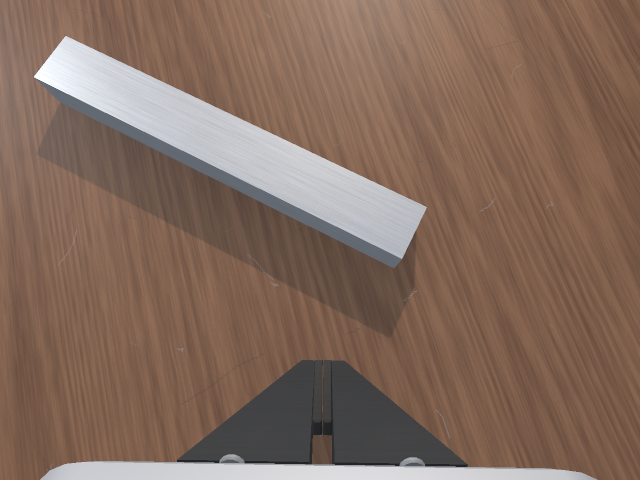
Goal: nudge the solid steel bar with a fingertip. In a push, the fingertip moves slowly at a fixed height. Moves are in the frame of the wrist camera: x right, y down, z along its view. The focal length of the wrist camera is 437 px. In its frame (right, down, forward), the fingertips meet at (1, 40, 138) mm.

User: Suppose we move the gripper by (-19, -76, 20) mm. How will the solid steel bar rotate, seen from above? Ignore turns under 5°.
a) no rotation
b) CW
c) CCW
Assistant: c
